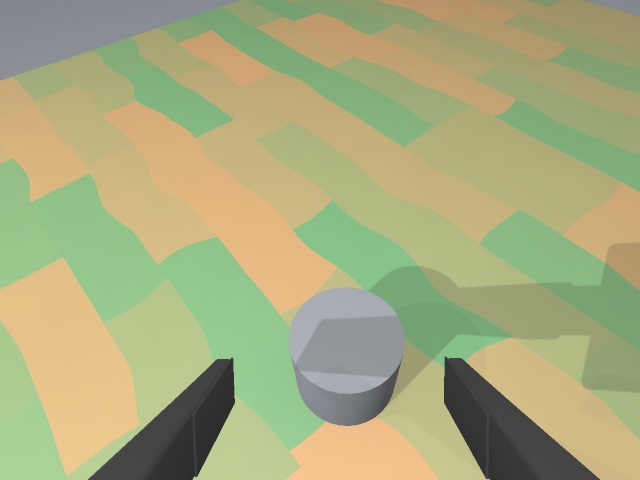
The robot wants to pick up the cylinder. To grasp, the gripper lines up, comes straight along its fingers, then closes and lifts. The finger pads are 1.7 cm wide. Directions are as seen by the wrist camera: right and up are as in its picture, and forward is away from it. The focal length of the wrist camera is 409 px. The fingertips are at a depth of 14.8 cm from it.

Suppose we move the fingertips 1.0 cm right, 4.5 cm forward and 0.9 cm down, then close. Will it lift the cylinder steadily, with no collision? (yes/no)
yes
